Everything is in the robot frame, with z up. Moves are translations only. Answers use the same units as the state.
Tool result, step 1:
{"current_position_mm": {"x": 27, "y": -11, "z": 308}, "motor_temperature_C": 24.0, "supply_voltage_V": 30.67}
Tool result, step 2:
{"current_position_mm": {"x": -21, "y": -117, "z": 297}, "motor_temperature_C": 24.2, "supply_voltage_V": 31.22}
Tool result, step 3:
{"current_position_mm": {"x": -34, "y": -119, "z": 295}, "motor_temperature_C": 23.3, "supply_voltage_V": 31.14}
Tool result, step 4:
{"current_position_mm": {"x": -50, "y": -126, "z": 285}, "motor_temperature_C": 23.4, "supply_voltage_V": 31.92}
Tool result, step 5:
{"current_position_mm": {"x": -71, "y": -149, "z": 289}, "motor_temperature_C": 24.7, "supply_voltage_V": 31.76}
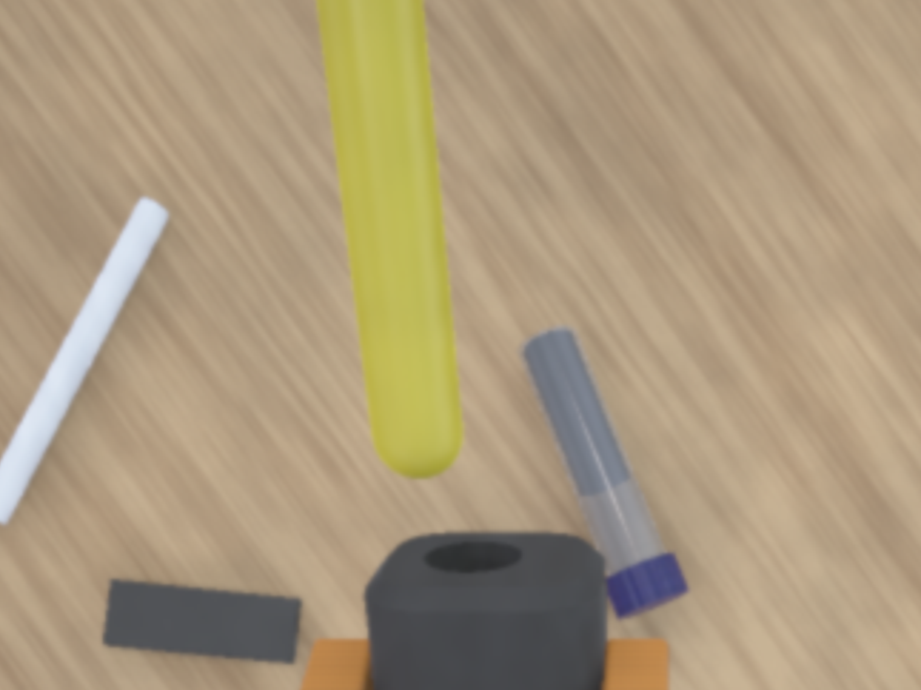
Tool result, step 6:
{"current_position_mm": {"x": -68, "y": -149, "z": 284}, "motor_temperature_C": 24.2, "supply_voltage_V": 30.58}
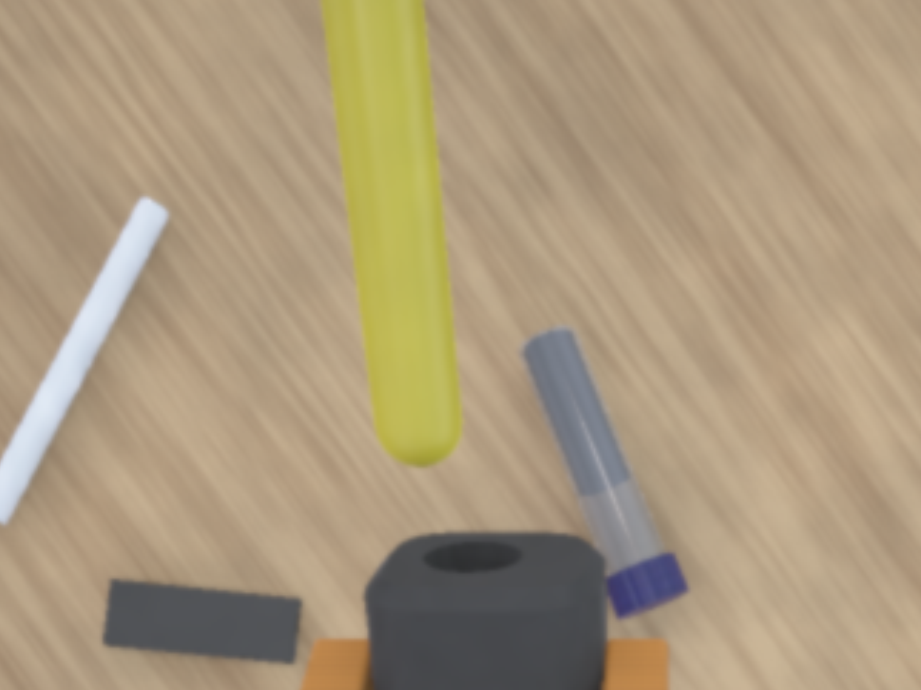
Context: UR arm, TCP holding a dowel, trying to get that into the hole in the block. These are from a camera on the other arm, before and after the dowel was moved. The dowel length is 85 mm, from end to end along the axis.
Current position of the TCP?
{"x": -68, "y": -149, "z": 284}
